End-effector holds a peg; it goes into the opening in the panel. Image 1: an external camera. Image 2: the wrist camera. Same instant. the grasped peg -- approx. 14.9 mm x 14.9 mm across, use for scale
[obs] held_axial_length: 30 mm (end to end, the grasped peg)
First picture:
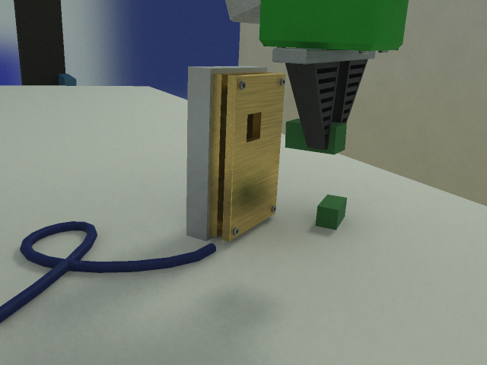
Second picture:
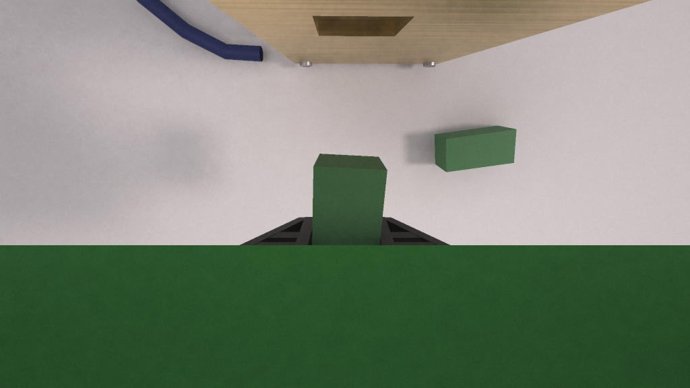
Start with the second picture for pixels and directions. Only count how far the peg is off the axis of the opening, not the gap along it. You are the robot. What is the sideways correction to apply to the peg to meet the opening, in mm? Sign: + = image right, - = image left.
+1.8 mm
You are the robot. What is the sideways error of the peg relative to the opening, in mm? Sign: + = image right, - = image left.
-1.8 mm
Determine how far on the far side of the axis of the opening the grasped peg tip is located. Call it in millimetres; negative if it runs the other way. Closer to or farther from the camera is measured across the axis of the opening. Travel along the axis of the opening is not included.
-0.4
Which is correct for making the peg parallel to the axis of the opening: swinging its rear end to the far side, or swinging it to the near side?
Far side
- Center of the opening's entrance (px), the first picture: (254, 127)
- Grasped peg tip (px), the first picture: (291, 132)
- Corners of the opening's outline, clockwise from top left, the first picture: (247, 114), (261, 111), (259, 138), (246, 142)
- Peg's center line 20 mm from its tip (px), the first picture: (323, 136)
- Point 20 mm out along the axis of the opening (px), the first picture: (283, 131)
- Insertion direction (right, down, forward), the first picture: [-0.85, -0.19, 0.48]
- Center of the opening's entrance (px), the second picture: (359, 27)
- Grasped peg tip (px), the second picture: (349, 160)
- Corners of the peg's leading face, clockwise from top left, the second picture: (319, 153), (378, 156), (387, 170), (313, 166)
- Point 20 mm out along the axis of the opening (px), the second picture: (357, 131)
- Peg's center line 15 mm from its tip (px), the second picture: (346, 221)
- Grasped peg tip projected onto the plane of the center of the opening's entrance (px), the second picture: (350, 27)
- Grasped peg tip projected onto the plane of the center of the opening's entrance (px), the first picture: (252, 126)
